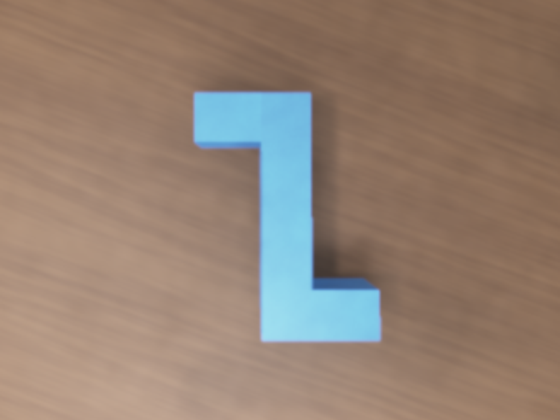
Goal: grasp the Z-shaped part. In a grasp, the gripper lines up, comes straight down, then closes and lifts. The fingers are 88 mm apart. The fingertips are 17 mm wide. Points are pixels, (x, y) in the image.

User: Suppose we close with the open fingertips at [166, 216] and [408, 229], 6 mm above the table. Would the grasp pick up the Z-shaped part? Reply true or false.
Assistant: true
